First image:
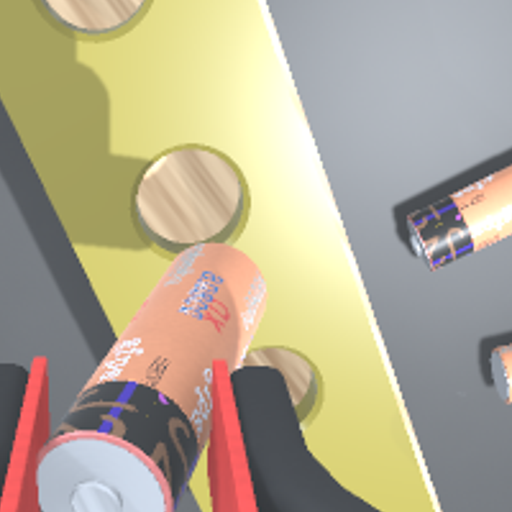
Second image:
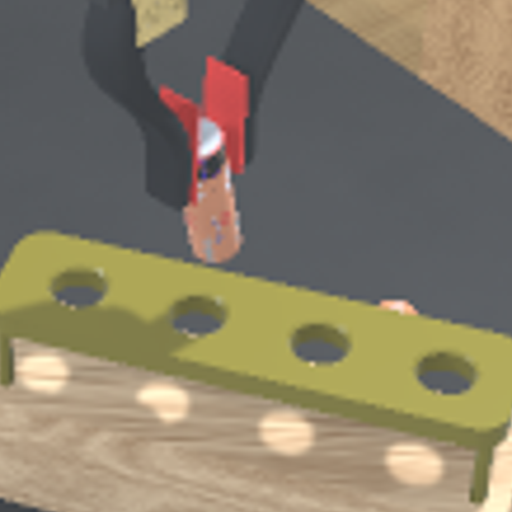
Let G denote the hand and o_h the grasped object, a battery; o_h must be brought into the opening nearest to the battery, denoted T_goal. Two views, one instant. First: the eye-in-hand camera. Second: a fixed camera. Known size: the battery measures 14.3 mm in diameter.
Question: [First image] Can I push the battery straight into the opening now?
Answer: No. Swing the battery's tail end 17.3° right, pivoting on its tip. Shift the battery 1.1 mm left and 4.6 mm toward the camera. Then push it straight in.
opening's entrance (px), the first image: [190, 205]
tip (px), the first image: [215, 291]
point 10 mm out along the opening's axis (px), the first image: [193, 223]
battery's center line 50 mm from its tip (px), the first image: [98, 498]
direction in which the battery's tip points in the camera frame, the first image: [0.27, -0.51, 0.82]
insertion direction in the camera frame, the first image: [-0.02, -0.47, 0.88]
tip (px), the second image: [216, 242]
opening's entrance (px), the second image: [197, 312]
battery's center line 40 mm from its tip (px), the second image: [200, 159]
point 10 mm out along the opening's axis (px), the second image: [198, 287]
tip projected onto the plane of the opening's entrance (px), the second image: [213, 316]
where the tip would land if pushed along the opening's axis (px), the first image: [202, 231]
